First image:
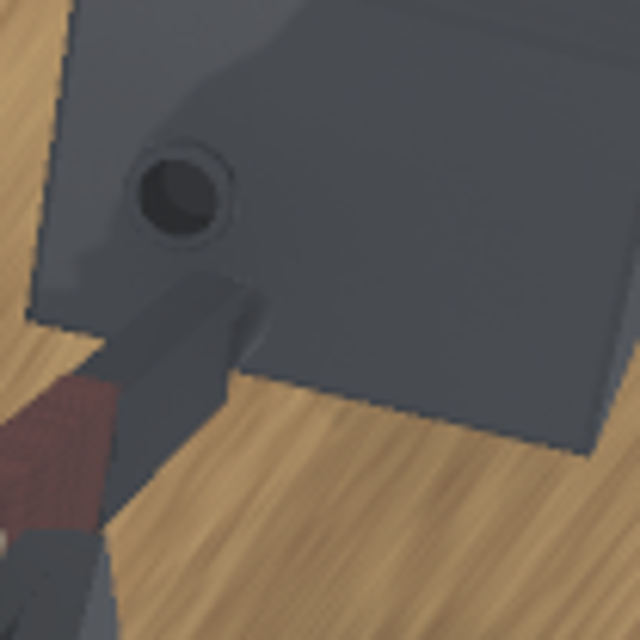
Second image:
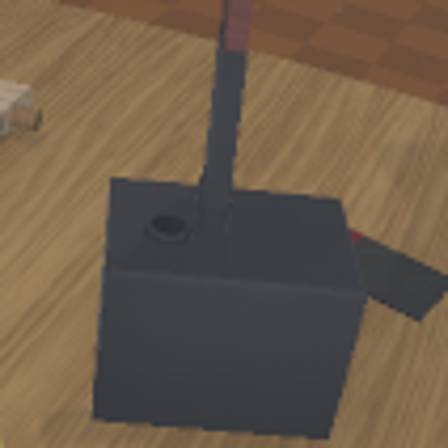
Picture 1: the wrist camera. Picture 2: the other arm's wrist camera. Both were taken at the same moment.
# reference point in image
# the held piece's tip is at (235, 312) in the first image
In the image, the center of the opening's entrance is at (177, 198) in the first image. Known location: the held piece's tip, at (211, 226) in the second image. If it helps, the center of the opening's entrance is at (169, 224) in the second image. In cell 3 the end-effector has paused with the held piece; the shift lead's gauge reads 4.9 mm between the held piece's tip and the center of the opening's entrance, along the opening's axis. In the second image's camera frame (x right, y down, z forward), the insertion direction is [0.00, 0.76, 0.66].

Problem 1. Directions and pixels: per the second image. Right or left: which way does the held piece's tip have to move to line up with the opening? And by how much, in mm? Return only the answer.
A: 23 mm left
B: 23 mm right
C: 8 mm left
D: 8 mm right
C

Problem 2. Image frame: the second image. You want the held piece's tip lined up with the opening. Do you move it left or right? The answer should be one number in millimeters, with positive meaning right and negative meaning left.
-8

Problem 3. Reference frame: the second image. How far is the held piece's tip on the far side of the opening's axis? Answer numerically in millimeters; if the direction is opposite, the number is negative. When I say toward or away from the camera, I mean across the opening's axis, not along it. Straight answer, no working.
-6

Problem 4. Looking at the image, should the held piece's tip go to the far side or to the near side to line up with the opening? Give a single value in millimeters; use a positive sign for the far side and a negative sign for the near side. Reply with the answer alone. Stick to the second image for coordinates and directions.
6

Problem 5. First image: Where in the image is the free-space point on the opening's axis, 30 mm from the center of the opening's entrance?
(59, 293)

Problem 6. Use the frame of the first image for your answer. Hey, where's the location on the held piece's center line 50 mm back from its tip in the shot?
(19, 514)

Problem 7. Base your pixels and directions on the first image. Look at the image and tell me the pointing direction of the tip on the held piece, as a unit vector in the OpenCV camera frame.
[0.01, -0.31, 0.95]

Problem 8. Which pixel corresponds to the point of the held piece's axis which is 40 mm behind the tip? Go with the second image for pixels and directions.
(234, 29)

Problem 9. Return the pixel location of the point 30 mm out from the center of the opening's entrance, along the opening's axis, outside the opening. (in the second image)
(185, 86)

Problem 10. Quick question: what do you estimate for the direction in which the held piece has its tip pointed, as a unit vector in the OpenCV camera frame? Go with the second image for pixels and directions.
[0.01, 0.76, 0.65]

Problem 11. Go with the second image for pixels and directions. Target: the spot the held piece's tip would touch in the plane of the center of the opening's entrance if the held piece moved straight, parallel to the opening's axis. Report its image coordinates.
(207, 247)

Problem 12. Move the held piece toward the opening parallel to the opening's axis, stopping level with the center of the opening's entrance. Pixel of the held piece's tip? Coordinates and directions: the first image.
(250, 296)
